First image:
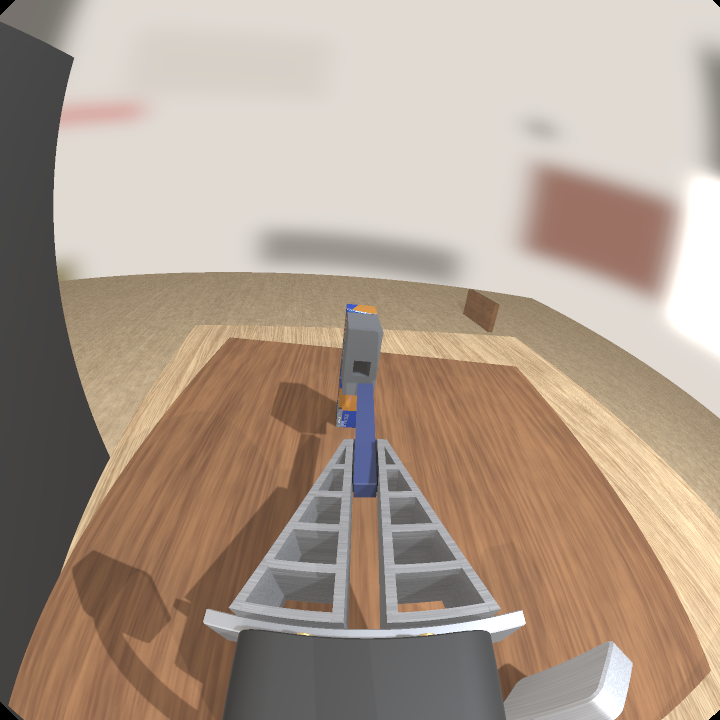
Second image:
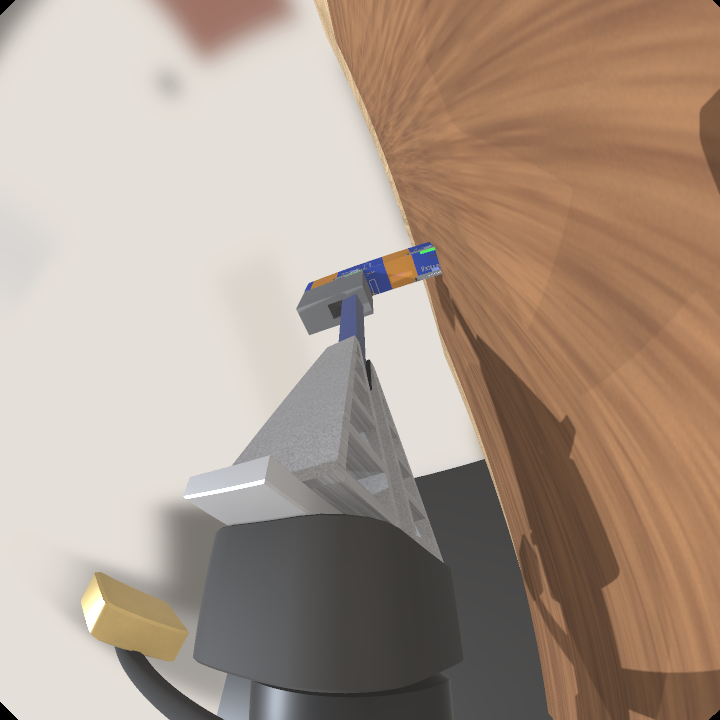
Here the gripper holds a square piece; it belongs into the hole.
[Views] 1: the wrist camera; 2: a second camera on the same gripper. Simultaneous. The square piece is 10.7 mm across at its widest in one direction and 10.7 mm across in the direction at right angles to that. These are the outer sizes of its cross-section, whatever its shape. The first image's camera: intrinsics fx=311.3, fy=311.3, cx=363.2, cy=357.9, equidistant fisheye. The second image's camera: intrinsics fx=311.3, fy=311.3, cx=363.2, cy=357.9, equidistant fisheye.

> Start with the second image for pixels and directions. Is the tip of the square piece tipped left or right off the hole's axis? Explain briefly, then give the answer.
Tip at [352, 303]
30 mm back along its center line: [352, 325]
If it were straight, that would be at [350, 322]
The difference has a component of 1.9 px right
At about 1.68 px/mm, that's 1.9 / 1.68 = 1.1 mm
Its tail end leans asin(1.1 / 30) = 2° that way, so its tip points left
So: left
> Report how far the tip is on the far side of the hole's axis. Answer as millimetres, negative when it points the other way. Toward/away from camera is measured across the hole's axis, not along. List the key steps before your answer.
The second image: tip at [352, 303], hole at [338, 309]
The first image: tip at [365, 389], hole at [361, 368]
Let g be the gap along the axis, d the offset away from the second image's camera, and s the offset to the right in the second image
s ≈ 9.3 mm
In the second image it looks -6.1 mm out along the axis: 0.41 g + 0.91 d - 0.05 s = -6.1
In the first image it looks 14.9 mm out along the axis: 0.48 g - 0.59 d + 0.64 s = 14.9
Solving: g = 7.1 mm, d = -9.4 mm
So: -9.4
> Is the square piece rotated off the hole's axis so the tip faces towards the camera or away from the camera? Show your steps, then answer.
Tip at [352, 303]
30 mm back along its center line: [352, 325]
If it were straight, that would be at [350, 322]
The difference has a component of 2.9 px away from the camera
At about 1.5 px/mm, that's 2.9 / 1.5 = 1.9 mm
Its tail end leans asin(1.9 / 30) = 4° that way, so its tip points towards the camera
So: towards
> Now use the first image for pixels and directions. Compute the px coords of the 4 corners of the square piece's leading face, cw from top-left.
[357, 383], [373, 383], [372, 396], [357, 396]
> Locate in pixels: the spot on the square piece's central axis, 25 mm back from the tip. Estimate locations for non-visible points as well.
[365, 410]
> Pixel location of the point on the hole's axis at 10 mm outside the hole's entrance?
[362, 375]
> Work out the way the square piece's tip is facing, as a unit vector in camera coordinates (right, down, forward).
[0.00, -0.44, 0.90]
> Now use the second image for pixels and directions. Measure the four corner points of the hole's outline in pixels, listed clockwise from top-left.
[327, 305], [342, 299], [349, 313], [333, 319]
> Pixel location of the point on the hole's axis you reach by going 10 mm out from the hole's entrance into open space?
[337, 315]
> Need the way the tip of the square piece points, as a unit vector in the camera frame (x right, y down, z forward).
[-0.02, -0.60, 0.80]
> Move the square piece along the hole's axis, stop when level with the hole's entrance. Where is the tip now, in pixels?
[353, 299]
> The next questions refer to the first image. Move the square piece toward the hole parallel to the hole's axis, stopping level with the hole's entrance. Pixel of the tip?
[364, 384]
